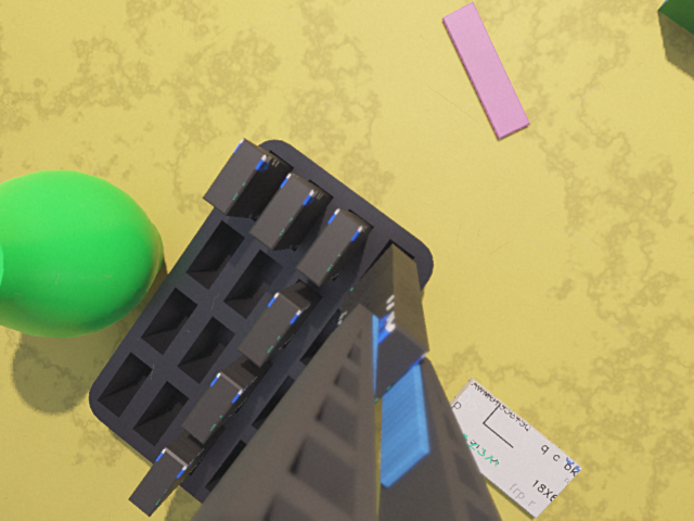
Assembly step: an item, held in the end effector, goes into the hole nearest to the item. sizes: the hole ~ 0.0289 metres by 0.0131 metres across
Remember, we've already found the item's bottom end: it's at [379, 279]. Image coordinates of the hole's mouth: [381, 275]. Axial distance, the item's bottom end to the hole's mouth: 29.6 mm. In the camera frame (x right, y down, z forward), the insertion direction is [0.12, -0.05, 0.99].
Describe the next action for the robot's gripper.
Tilt the item's back end 15° toward the top of the picture, pivoting on its tip. Twist it 5° counterclockwise, as seen from its back end. Move the item 1.0 mm toward the bottom of the picture. Then slide it straight in.
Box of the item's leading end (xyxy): [347, 246, 412, 311]
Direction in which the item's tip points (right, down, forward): [0.09, -0.31, 0.95]
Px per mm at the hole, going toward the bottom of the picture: 2.4
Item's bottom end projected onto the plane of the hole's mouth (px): [383, 273]
